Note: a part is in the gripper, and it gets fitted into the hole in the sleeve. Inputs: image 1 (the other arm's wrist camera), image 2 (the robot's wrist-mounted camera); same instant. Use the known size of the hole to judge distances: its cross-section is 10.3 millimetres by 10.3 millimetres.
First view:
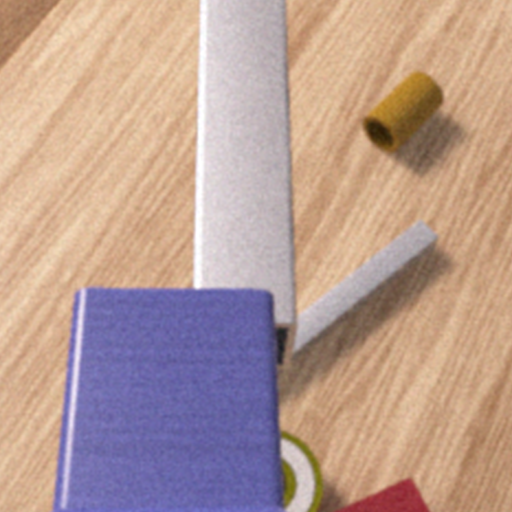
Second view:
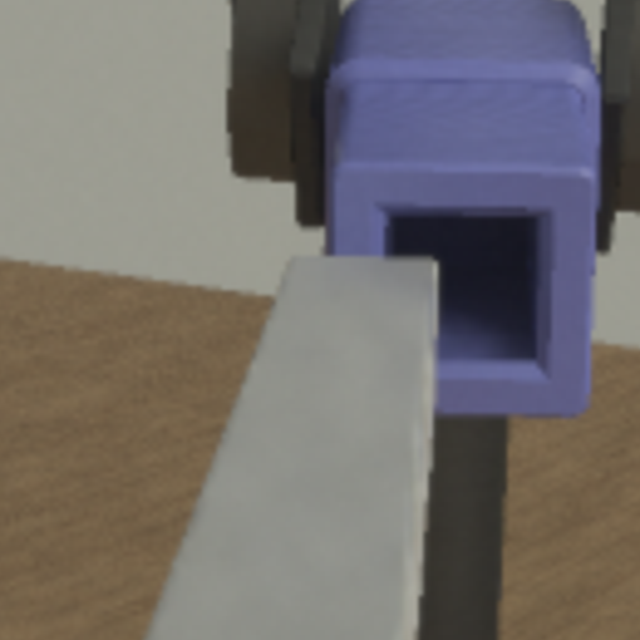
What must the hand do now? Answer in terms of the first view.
Swing the part's rear end 7 degrees to the far side, pivoting on its tip. Move the part 6.5 mm left and 2.5 mm to the near side. Then slide it straight in.
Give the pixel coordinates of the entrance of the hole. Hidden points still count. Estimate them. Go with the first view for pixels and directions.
(175, 341)
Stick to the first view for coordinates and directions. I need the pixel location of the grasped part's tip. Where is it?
(242, 346)
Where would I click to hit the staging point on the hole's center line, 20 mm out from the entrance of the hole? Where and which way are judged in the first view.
(179, 183)
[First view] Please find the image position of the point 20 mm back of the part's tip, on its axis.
(242, 179)
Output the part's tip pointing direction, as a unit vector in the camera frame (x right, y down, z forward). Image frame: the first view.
[0.02, 0.84, -0.54]
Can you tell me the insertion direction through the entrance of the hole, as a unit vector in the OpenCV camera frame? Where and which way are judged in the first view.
[0.05, 0.77, -0.64]
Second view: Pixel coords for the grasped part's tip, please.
(361, 330)
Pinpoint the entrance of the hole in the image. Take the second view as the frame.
(460, 293)
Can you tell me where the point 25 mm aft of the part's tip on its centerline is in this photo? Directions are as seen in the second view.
(338, 439)
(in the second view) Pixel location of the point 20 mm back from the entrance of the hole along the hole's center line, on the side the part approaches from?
(460, 412)
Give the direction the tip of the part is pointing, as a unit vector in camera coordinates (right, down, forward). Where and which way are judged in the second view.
[0.00, -0.08, 1.00]
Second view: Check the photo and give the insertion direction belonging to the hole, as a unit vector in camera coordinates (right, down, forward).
[-0.01, -0.20, 0.98]
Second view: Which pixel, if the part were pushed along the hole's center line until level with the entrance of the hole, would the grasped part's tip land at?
(362, 325)
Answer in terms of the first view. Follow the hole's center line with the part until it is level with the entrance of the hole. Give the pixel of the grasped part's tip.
(243, 354)
